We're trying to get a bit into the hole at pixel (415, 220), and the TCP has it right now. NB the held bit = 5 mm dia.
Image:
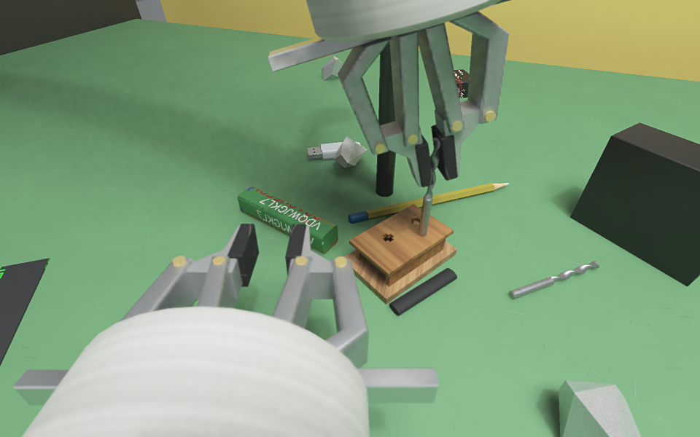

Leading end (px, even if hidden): [422, 234]
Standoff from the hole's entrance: 0.3 mm
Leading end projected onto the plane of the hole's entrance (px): [422, 234]
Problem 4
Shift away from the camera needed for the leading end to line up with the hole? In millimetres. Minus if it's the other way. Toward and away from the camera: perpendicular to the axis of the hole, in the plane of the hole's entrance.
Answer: 11.6
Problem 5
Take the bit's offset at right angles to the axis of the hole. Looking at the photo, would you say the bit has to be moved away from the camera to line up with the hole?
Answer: Yes
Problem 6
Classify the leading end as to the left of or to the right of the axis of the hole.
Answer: Right
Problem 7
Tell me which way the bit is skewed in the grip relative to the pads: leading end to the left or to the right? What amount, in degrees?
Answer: Left, 12°
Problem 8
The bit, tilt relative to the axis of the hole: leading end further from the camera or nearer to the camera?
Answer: Further
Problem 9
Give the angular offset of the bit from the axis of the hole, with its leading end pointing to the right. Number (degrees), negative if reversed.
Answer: 0
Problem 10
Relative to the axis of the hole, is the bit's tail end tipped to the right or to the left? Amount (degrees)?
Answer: 0°
